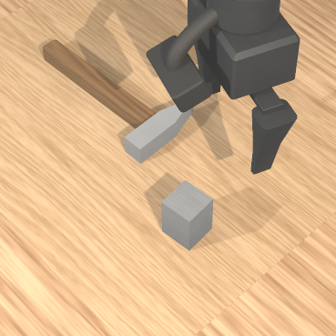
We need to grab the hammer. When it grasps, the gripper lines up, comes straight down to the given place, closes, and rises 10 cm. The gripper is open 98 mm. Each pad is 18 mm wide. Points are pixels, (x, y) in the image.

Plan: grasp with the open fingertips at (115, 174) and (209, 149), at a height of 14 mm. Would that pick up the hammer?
No
